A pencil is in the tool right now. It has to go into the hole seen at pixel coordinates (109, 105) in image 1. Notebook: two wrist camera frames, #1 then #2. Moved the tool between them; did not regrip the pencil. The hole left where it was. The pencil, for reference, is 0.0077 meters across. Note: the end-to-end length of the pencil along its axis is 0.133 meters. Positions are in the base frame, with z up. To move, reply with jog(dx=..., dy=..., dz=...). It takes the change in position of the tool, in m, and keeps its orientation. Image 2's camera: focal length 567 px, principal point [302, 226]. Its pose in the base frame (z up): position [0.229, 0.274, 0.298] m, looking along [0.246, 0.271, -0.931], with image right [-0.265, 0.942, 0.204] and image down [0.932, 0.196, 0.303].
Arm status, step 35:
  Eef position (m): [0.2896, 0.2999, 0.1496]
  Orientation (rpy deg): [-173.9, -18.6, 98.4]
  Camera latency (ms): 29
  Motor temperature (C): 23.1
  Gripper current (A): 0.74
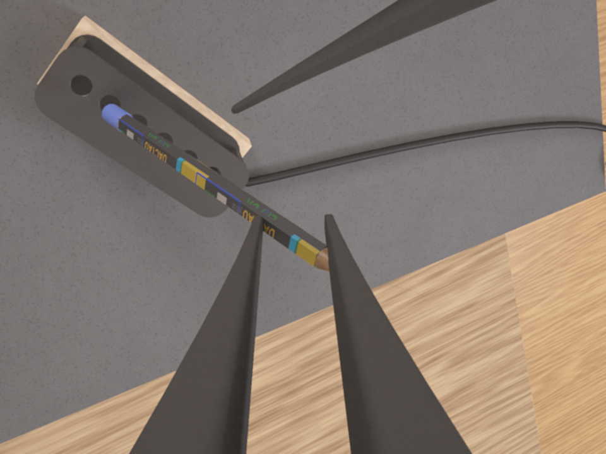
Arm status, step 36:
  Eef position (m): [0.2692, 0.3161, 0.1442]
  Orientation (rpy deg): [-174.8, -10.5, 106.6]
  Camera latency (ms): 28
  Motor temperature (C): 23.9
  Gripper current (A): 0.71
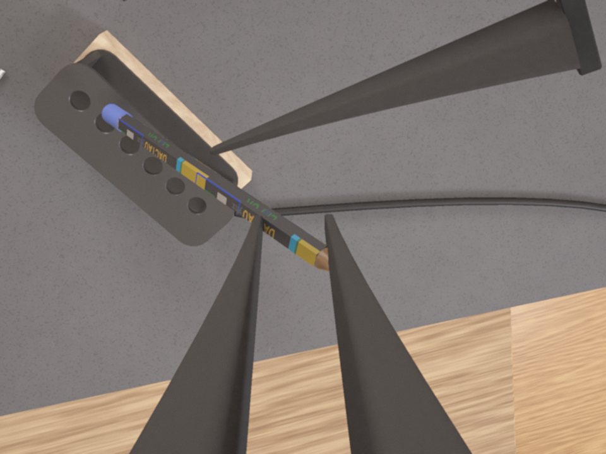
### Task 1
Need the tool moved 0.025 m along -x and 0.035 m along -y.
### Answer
jog(dx=-0.0250, dy=-0.0350, dz=0.0000)
